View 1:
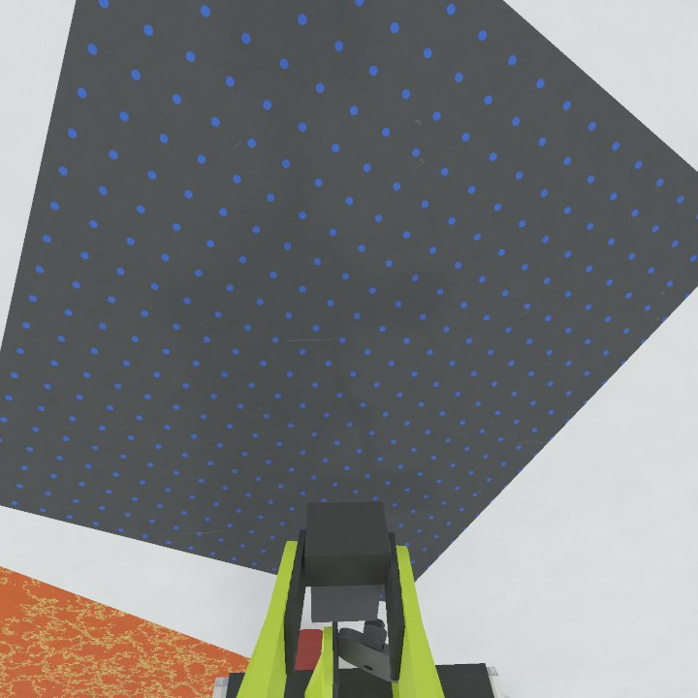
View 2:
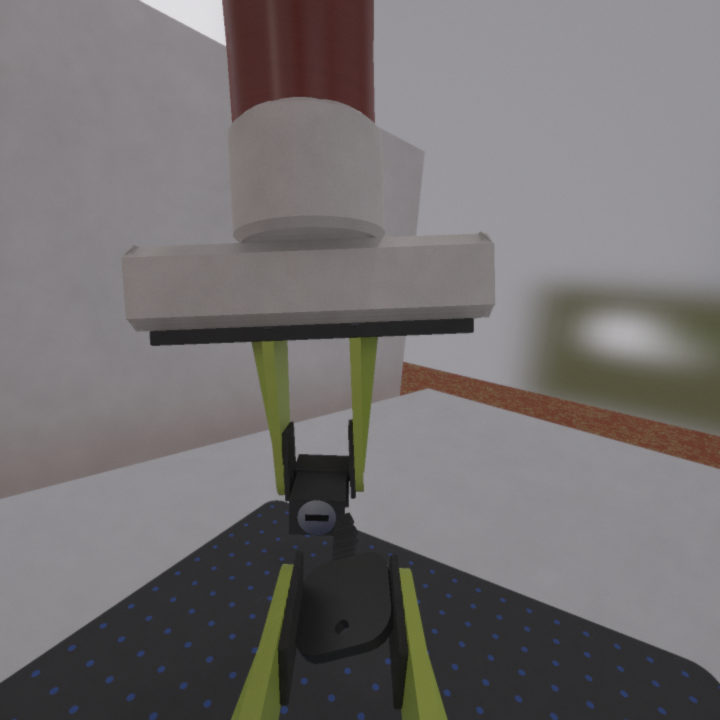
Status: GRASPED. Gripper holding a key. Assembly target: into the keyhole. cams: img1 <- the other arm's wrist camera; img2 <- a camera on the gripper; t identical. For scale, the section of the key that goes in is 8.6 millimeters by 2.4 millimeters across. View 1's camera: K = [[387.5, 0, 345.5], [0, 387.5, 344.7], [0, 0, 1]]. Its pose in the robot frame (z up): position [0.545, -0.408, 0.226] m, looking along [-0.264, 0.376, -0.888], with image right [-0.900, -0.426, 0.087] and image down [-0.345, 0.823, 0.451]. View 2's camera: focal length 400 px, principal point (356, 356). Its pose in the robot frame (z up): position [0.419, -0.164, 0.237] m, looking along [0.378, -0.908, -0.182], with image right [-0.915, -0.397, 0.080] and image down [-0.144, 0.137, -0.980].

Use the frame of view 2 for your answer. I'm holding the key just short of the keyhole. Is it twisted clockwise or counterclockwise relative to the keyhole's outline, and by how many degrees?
Counterclockwise, 22 degrees.
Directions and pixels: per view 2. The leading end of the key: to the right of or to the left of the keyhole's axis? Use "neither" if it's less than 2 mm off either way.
right
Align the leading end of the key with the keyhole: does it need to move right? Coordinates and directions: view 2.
no
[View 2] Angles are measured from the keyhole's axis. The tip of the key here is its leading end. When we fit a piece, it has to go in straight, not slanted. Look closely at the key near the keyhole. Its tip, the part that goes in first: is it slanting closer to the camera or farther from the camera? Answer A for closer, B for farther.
A
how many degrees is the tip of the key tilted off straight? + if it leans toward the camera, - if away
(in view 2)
+9°
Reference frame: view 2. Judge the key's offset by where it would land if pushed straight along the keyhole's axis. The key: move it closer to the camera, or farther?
Farther
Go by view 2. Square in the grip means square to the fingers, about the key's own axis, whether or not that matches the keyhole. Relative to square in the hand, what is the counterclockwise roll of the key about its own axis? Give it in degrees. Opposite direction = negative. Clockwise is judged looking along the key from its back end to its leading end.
22
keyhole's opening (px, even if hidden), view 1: (343, 597)
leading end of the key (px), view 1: (378, 622)
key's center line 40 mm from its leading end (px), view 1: (369, 660)
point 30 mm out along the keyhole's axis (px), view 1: (341, 644)
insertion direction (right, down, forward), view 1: [0.03, -0.89, -0.46]
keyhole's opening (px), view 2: (316, 517)
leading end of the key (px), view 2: (347, 515)
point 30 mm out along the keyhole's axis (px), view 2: (307, 575)
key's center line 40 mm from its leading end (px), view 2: (344, 622)
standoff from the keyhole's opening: 5.8 mm
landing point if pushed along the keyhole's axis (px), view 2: (347, 506)
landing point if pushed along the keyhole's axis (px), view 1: (379, 612)
